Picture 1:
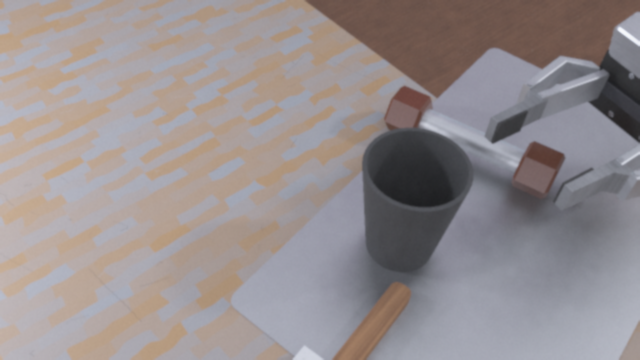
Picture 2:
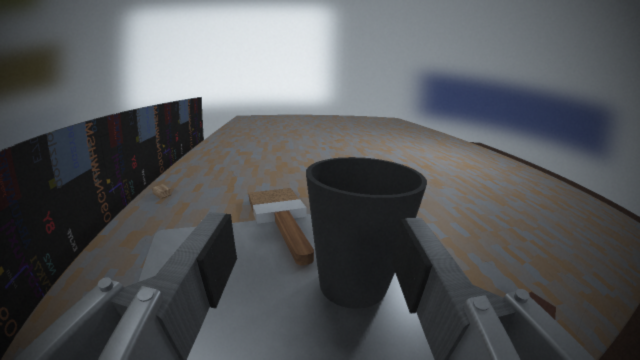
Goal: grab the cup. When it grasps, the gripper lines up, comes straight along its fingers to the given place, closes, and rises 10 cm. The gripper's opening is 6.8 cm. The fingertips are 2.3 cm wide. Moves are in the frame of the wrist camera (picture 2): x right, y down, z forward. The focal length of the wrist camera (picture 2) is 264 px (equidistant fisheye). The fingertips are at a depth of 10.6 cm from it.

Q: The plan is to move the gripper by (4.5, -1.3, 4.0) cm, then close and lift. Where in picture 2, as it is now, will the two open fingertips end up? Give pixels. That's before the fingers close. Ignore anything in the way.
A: (336, 200) and (447, 201)

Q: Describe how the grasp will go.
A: A finger catches its edge, and pushes it aside.
